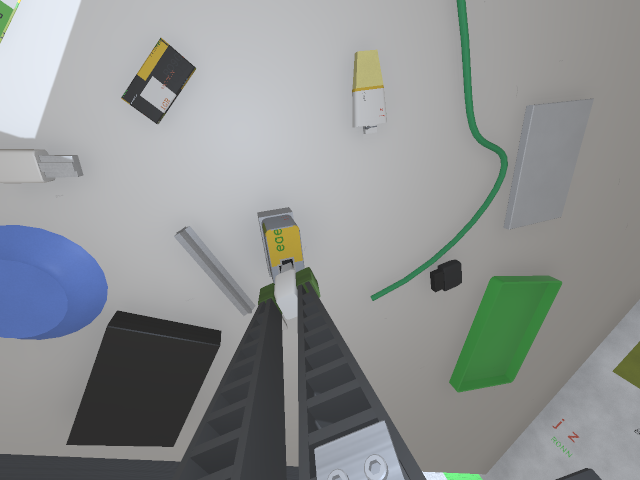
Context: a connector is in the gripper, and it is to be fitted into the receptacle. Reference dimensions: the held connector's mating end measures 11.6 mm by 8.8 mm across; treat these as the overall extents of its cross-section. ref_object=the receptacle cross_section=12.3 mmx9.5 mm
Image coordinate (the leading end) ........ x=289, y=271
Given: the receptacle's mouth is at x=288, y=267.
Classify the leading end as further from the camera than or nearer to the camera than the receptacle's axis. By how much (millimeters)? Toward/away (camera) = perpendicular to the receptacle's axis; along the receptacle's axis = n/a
0 mm
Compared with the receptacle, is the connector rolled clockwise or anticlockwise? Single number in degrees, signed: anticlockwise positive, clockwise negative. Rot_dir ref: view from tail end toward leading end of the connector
16
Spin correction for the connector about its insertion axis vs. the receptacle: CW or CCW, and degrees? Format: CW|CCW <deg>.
CW 16
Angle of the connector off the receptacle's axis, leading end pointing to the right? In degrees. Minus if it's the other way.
10
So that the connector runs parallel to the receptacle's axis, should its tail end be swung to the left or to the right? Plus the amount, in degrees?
right, 10 degrees
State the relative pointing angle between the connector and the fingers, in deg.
0 degrees
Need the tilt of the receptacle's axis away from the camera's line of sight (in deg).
29 degrees
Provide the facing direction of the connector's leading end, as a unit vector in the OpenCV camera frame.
[-0.12, -0.38, 0.92]
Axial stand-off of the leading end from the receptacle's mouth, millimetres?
4 mm
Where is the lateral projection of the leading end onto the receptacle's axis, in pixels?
x=289, y=270
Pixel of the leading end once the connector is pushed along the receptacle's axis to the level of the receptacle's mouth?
x=288, y=268
